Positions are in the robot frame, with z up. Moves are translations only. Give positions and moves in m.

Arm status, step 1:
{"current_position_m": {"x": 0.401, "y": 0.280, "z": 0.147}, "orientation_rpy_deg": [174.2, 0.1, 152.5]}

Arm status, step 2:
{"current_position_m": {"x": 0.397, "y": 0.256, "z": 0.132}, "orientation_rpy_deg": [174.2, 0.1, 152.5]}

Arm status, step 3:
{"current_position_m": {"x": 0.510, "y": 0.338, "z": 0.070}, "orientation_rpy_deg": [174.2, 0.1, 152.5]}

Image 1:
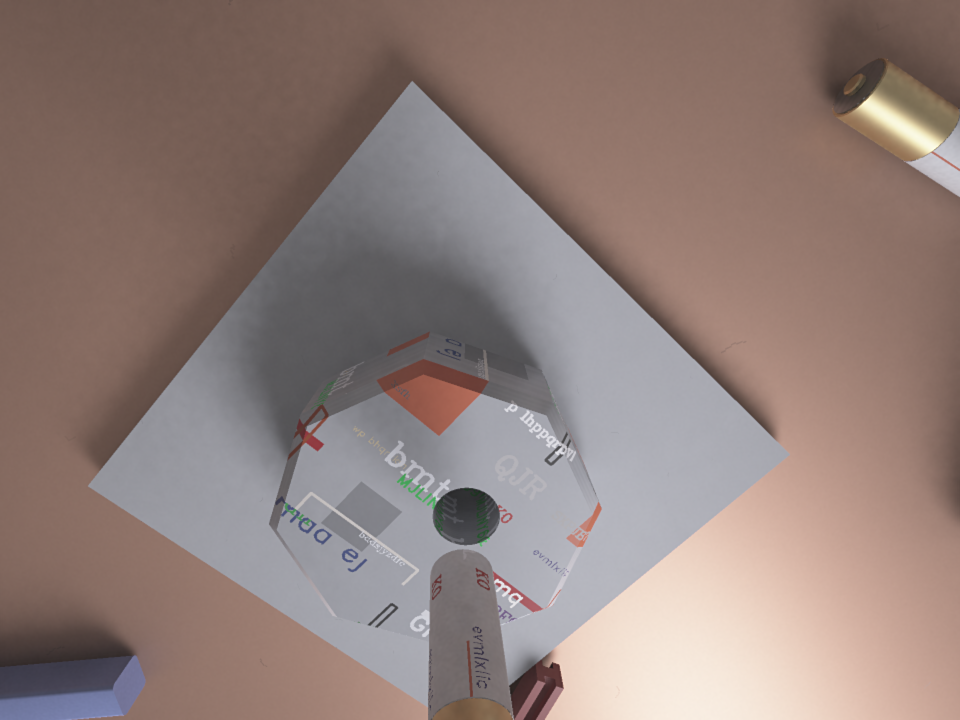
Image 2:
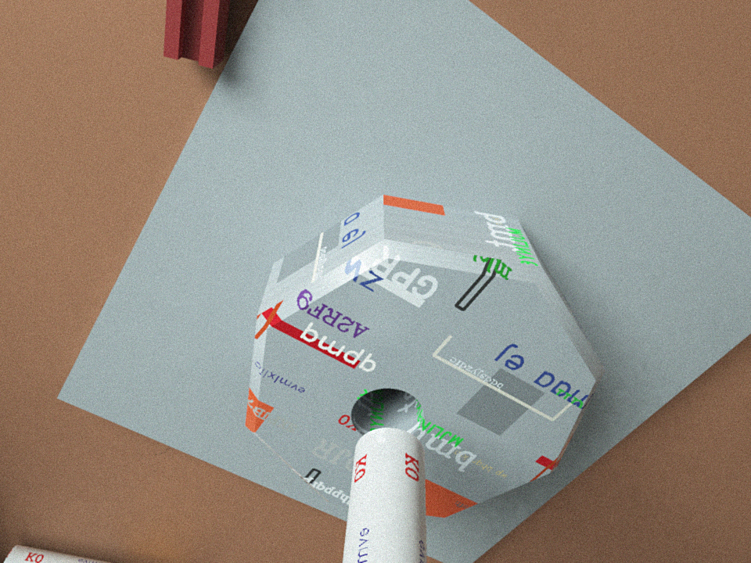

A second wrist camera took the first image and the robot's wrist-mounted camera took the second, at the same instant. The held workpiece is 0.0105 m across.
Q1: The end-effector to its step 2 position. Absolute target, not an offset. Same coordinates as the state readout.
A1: {"x": 0.397, "y": 0.256, "z": 0.132}
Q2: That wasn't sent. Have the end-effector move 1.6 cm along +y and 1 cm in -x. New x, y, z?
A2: {"x": 0.500, "y": 0.354, "z": 0.070}
